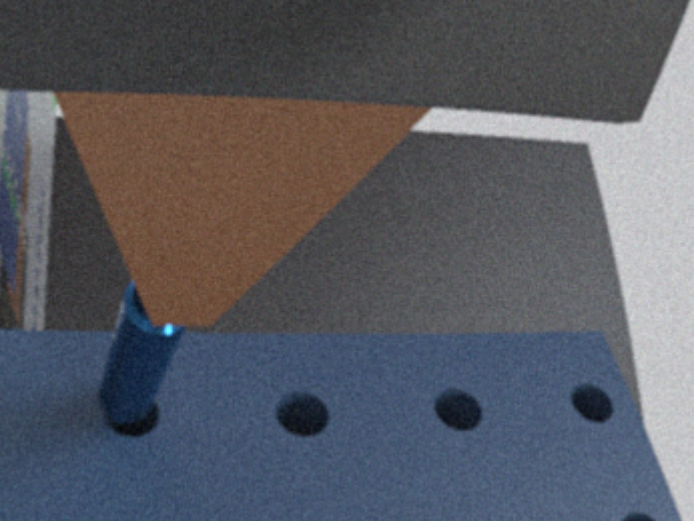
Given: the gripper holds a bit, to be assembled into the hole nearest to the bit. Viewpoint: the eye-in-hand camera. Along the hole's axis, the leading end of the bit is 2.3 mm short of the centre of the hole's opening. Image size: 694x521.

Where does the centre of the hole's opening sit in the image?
(131, 414)

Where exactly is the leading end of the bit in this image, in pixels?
(125, 399)

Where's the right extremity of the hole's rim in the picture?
(159, 415)

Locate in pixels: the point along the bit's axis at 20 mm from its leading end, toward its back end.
(144, 342)

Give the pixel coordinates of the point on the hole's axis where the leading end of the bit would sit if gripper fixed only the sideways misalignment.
(132, 405)

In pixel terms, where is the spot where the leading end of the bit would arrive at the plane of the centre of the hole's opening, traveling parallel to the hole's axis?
(124, 408)

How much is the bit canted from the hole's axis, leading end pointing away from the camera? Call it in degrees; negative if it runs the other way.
+13

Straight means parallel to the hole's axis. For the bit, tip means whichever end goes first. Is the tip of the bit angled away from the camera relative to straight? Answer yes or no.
yes

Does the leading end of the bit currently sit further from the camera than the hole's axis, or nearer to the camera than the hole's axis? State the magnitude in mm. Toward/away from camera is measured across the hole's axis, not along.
Further, 1.1 mm

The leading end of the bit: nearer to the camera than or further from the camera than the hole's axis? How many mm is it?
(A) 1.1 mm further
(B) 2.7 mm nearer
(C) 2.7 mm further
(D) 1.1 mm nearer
A
